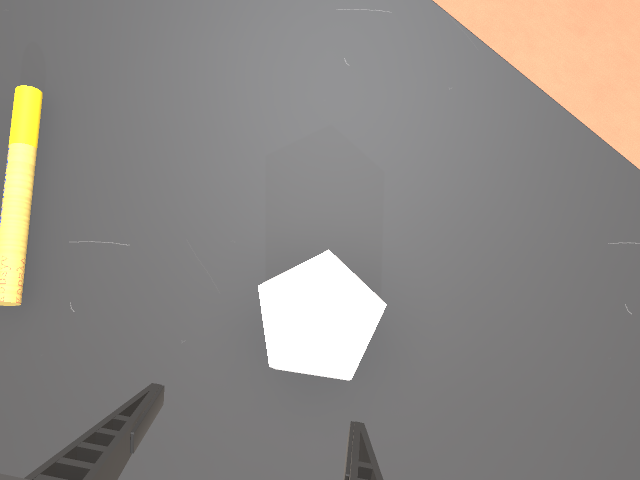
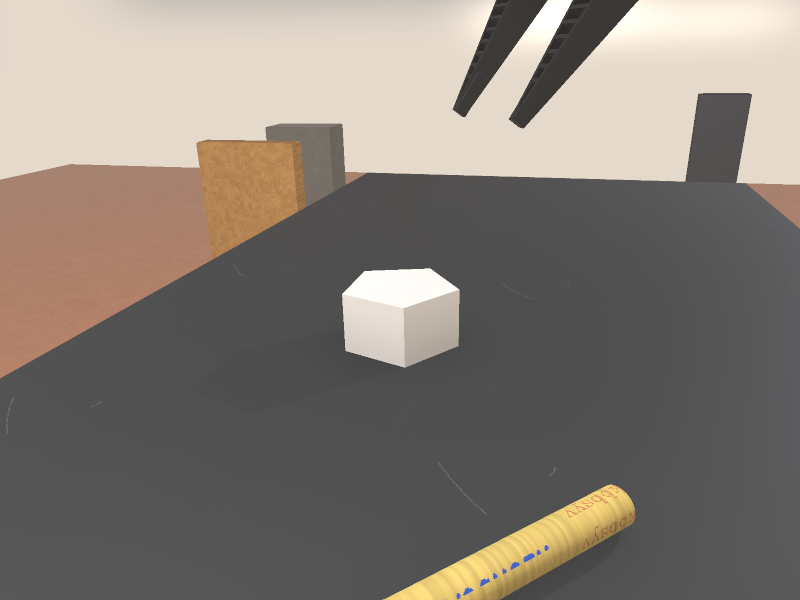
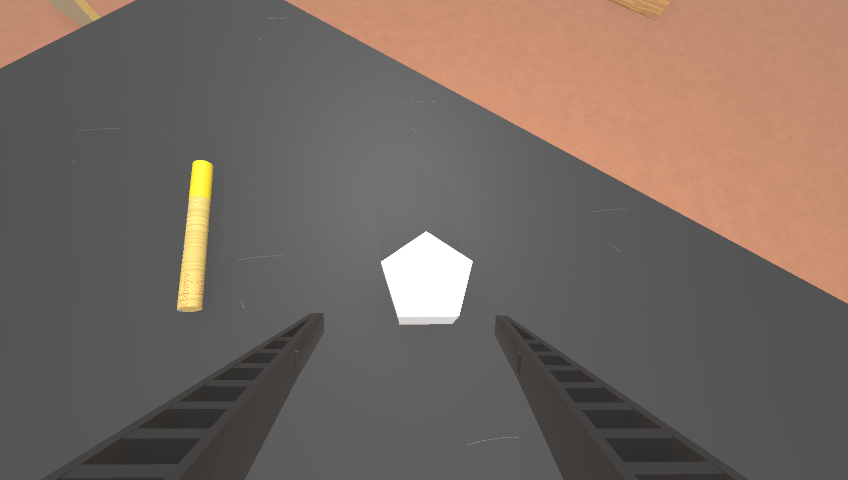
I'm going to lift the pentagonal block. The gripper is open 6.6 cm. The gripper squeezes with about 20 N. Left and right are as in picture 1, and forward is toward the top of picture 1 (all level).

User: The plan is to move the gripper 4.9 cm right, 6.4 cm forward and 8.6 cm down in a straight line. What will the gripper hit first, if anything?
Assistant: Nothing
